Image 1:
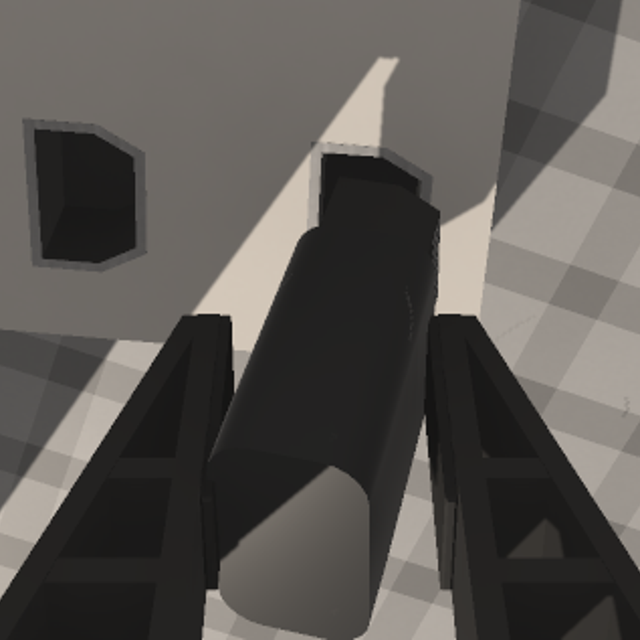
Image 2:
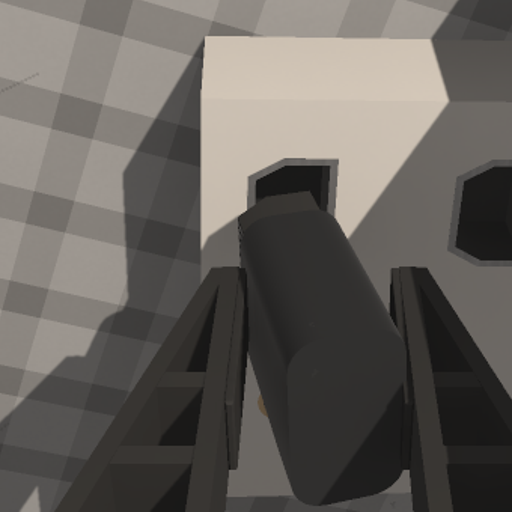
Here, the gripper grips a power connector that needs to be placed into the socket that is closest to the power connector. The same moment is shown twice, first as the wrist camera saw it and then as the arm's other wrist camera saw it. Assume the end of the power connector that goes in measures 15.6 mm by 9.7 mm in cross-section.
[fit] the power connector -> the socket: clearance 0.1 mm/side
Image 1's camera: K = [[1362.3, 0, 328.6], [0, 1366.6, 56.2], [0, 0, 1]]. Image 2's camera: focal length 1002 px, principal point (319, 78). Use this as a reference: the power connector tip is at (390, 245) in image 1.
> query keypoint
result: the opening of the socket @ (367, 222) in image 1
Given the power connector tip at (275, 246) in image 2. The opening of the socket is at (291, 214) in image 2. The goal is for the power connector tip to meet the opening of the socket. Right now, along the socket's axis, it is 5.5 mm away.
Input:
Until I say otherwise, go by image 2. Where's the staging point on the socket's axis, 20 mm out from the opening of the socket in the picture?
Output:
(298, 308)
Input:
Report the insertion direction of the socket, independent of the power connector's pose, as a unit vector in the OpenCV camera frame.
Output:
[-0.07, -0.45, 0.89]
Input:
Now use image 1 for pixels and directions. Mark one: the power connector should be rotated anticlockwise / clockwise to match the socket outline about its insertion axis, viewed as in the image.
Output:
clockwise
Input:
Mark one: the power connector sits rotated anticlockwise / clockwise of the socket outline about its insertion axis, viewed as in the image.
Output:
anticlockwise
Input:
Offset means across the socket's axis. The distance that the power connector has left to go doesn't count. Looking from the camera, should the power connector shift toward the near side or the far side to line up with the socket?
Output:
Far side
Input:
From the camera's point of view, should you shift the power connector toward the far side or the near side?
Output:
The far side
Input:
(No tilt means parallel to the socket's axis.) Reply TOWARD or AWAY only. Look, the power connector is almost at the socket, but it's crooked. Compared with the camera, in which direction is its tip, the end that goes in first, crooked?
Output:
TOWARD
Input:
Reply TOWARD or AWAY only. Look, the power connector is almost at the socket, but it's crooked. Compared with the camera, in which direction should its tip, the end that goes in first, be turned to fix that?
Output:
AWAY
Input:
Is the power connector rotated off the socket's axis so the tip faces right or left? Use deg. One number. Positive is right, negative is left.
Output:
10
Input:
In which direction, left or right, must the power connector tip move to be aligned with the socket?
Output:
Left
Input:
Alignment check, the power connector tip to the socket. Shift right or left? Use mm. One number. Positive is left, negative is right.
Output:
2.4
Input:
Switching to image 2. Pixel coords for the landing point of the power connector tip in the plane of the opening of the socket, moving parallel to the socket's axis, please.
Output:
(273, 222)
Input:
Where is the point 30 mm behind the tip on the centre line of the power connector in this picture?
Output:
(334, 387)
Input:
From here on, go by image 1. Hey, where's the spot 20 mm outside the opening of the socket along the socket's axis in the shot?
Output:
(356, 354)
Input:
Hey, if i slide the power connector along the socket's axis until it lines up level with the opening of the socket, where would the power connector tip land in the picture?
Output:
(391, 213)
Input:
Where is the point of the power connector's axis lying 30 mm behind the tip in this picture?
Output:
(308, 492)
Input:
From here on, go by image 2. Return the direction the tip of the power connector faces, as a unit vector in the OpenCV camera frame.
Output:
[-0.25, -0.35, 0.90]
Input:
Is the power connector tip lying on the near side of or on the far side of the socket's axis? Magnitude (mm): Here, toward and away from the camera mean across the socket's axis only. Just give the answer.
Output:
Far side, 1.2 mm
